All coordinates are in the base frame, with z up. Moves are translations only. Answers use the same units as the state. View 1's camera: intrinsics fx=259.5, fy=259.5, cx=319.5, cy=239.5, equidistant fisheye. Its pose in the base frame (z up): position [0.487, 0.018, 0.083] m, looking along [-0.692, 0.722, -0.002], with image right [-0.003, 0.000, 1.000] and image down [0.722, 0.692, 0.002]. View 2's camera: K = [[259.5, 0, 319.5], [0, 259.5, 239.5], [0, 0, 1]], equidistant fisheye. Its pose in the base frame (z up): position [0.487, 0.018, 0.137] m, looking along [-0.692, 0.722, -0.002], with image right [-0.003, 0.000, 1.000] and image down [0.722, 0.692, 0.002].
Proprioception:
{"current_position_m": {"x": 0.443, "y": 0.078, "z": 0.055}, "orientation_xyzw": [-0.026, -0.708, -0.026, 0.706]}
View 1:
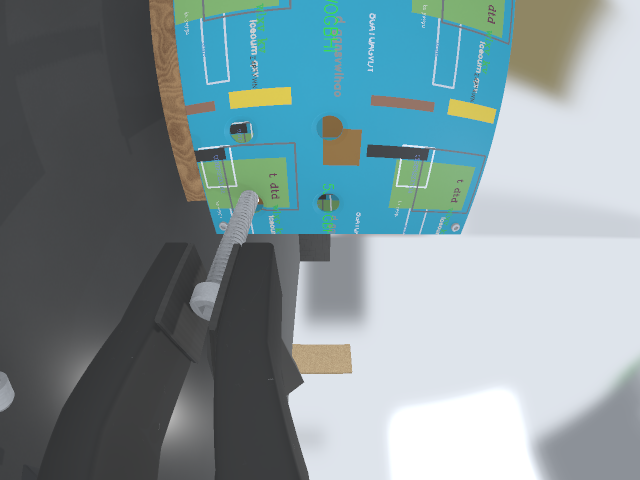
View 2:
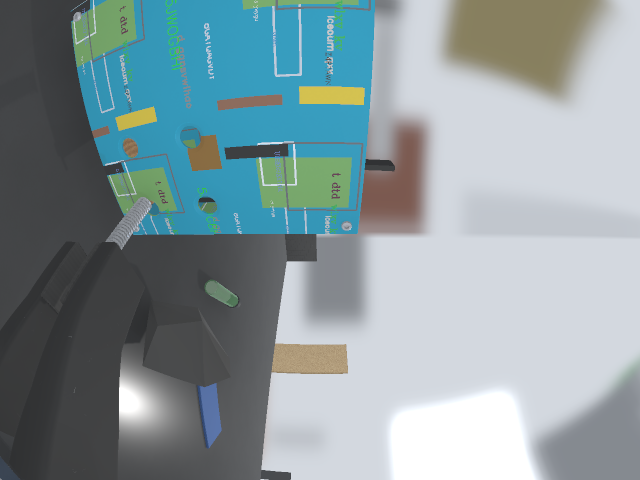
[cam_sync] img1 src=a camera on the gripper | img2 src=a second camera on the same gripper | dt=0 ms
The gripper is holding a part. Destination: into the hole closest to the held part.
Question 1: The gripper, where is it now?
{"x": 0.443, "y": 0.078, "z": 0.055}
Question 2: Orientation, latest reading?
[-0.026, -0.708, -0.026, 0.706]
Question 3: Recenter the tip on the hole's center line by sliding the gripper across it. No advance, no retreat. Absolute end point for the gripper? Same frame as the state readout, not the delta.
{"x": 0.443, "y": 0.083, "z": 0.055}
